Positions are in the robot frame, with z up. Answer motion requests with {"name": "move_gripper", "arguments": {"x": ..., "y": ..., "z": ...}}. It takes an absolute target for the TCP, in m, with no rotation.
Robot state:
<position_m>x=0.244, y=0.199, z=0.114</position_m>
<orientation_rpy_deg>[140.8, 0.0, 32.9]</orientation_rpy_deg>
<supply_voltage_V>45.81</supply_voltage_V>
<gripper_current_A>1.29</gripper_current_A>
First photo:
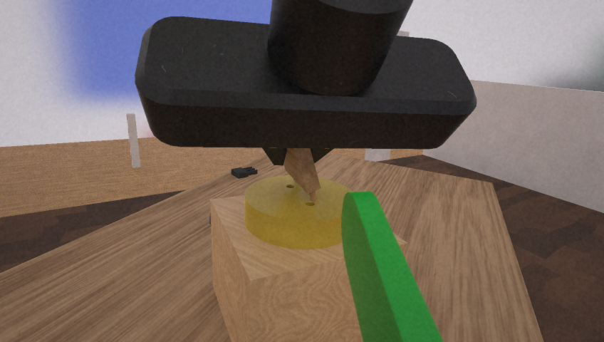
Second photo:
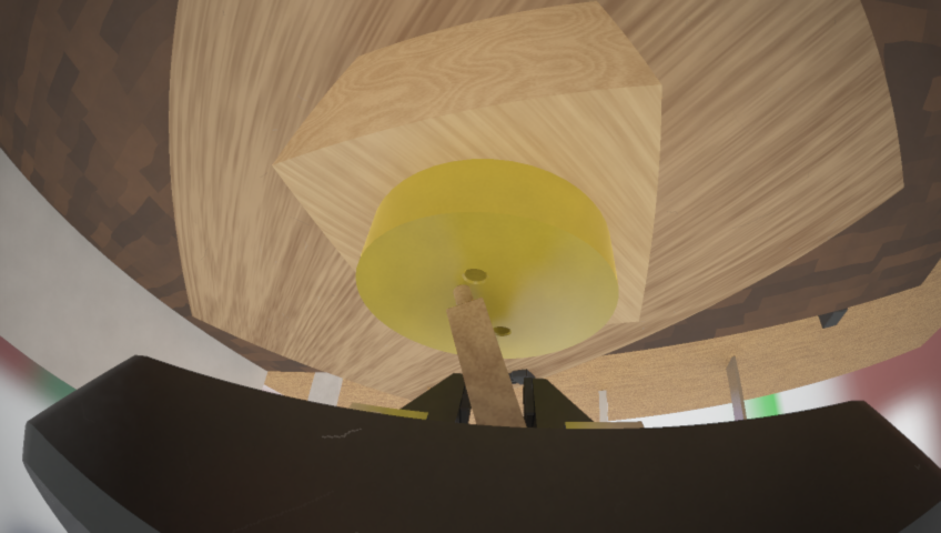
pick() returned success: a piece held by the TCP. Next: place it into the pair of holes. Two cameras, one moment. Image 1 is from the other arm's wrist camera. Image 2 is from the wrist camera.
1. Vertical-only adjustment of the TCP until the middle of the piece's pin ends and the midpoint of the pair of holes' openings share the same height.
{"name": "move_gripper", "arguments": {"x": 0.244, "y": 0.199, "z": 0.113}}
